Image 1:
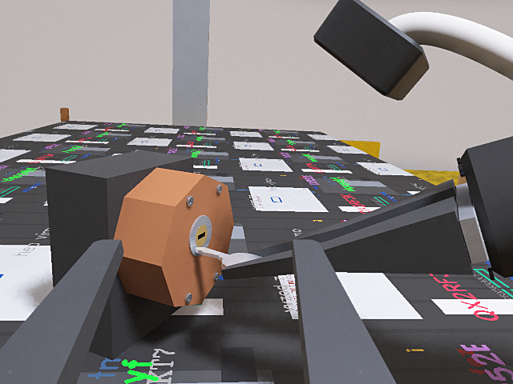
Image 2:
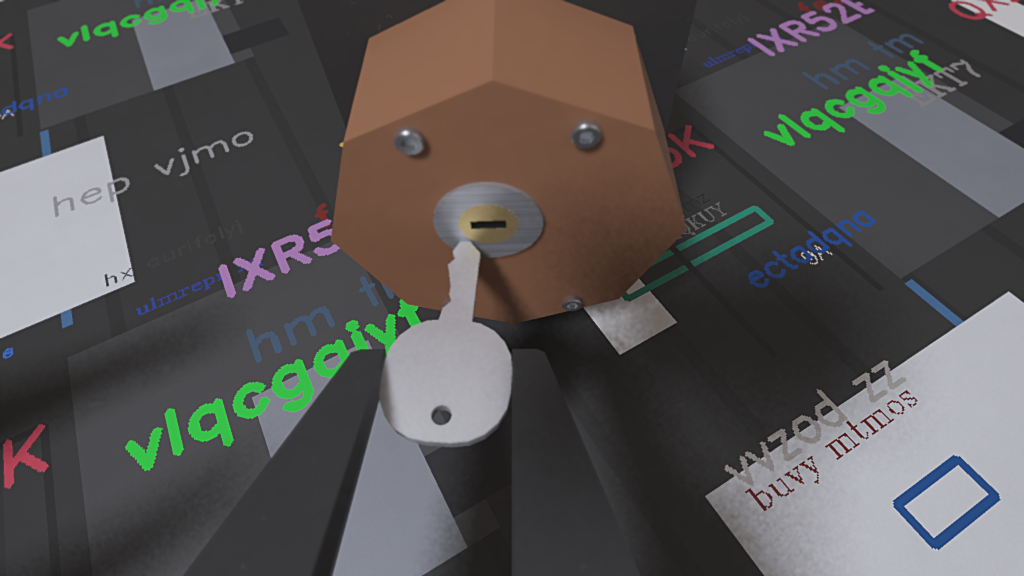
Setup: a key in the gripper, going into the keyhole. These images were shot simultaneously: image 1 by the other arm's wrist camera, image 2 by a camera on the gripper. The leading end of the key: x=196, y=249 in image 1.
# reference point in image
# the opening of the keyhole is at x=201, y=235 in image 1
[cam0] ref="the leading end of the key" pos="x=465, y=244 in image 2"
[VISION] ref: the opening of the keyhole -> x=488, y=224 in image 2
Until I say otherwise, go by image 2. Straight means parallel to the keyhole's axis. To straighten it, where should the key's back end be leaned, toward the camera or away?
It should be leaned toward the camera.

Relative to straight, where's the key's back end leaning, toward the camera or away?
It's leaning away from the camera.

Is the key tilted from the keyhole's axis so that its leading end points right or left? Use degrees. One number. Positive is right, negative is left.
4

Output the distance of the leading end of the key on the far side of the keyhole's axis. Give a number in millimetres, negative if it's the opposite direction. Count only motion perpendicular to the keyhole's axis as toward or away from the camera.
7.1

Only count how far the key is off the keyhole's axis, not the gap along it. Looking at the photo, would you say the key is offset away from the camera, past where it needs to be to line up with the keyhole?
Yes

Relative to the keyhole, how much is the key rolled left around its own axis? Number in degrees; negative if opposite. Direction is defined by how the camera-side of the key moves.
-3

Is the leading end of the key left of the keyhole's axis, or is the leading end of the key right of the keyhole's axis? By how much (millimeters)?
Left, 5.0 mm
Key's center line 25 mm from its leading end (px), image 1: x=232, y=260
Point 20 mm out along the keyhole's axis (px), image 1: x=231, y=242
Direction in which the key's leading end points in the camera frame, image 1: [-0.88, -0.19, 0.44]
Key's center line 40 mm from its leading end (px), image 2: x=443, y=409
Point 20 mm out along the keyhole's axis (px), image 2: x=486, y=300
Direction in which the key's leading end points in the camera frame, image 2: [0.07, -0.85, 0.52]
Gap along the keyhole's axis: 0.3 mm
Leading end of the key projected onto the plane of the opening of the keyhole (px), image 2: x=465, y=243
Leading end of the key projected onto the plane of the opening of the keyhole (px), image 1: x=195, y=249

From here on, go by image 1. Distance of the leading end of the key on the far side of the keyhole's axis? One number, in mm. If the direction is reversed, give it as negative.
-2.7

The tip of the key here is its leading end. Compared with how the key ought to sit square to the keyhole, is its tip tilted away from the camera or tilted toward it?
Away from the camera

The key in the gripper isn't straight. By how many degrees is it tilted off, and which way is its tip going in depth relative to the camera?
3°, tip away from the camera
